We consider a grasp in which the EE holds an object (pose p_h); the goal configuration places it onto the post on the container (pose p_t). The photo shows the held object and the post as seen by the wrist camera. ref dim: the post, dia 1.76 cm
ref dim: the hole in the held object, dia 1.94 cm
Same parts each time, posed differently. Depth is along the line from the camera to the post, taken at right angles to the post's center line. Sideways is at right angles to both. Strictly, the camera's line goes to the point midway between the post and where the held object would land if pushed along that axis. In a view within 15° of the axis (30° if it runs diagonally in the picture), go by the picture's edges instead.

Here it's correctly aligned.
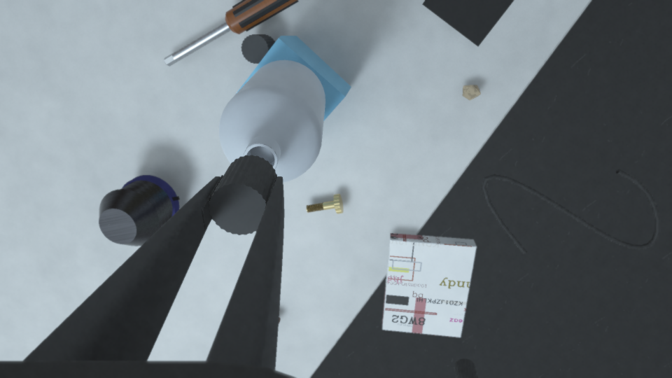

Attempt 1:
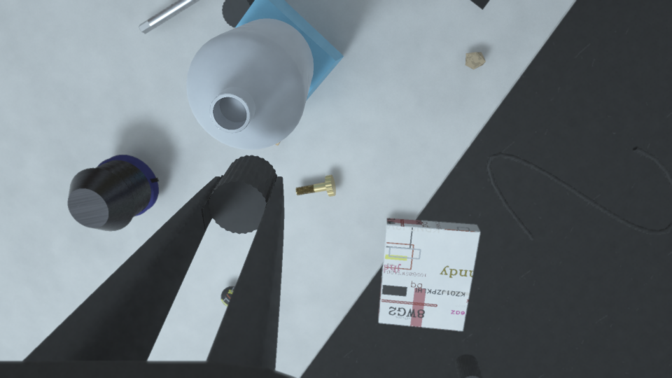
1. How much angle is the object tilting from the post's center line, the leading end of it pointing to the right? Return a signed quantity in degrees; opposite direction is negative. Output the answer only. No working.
1.0
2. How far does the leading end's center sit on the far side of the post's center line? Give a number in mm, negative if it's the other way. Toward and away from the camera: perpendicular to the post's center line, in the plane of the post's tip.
20.7
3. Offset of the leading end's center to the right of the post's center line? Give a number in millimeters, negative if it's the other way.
22.4
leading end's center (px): (252, 178)
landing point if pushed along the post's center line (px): (253, 176)
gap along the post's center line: 2.3 mm

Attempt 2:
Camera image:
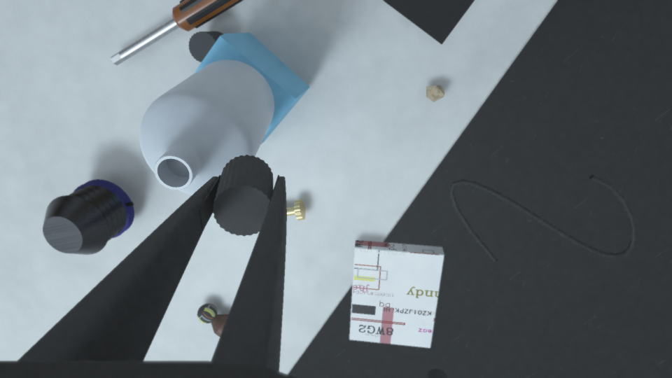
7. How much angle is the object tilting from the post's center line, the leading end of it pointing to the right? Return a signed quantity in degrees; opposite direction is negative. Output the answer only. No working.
-7.5
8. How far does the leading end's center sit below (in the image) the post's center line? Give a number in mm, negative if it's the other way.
1.7
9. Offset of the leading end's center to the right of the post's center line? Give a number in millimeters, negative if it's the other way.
33.9
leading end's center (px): (247, 178)
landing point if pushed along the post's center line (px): (248, 176)
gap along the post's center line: 1.7 mm

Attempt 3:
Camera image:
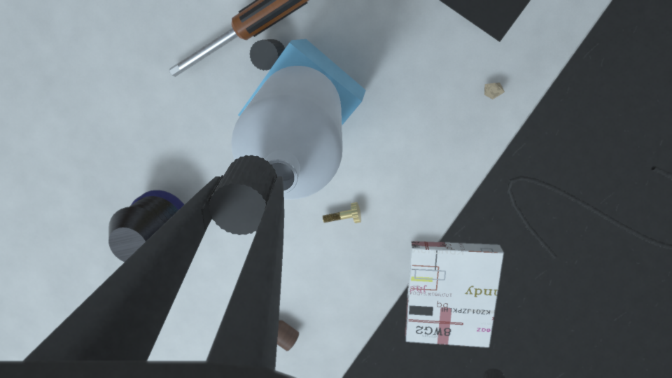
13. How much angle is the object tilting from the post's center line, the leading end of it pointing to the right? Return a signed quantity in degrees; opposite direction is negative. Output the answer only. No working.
0.0
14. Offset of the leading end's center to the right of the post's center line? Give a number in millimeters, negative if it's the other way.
-11.0
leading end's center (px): (252, 178)
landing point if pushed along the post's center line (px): (253, 175)
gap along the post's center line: 3.0 mm

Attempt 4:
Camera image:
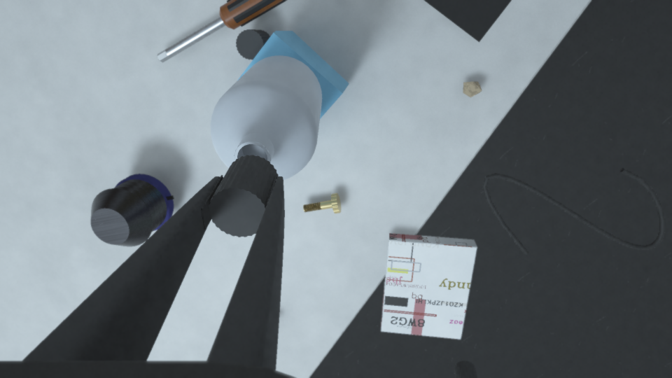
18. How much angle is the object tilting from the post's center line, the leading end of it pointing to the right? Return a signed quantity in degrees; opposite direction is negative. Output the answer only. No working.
0.2
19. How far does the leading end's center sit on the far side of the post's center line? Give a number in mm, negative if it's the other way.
1.9
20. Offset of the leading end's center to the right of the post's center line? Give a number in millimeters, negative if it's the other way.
4.2
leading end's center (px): (253, 178)
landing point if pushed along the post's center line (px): (259, 165)
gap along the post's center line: 14.9 mm

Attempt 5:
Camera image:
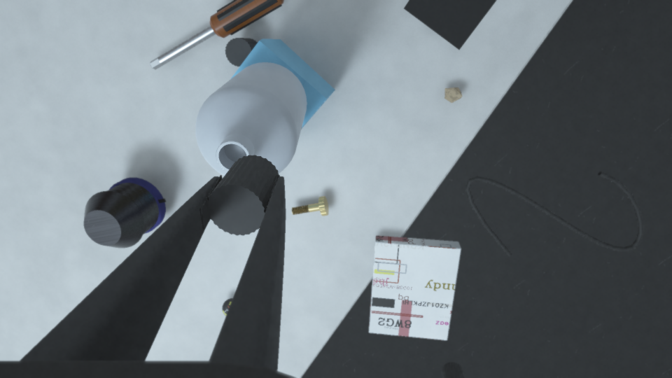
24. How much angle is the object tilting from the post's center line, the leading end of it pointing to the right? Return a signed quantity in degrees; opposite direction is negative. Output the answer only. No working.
3.3
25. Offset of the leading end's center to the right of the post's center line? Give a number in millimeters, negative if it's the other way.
13.9
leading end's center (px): (255, 178)
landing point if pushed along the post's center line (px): (264, 158)
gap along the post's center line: 25.5 mm

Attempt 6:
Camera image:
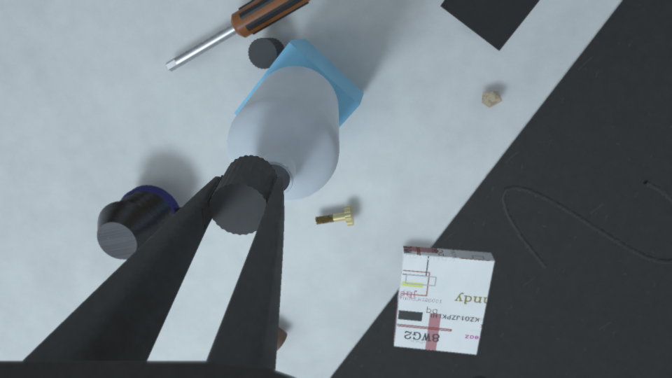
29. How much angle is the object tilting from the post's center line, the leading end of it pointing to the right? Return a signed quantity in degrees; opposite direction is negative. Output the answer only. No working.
-0.7
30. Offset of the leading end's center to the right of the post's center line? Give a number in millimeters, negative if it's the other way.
-9.4
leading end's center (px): (251, 178)
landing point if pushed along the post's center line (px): (251, 178)
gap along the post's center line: 0.3 mm

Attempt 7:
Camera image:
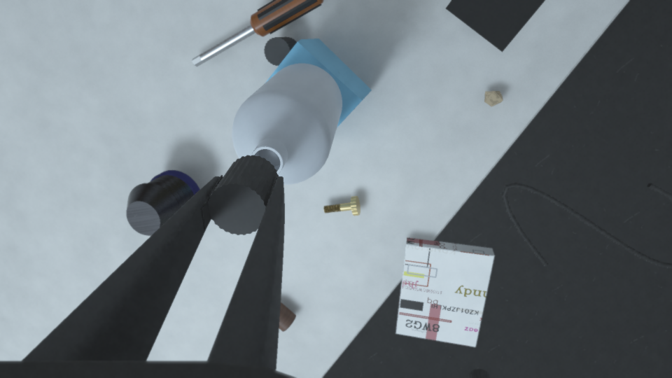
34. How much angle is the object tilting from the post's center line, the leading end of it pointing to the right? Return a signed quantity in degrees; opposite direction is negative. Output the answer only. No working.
-2.7
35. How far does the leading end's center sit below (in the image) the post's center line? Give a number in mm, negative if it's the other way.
-3.5
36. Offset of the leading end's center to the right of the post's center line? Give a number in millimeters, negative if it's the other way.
1.2
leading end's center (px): (253, 178)
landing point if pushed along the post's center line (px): (268, 155)
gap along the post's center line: 27.7 mm
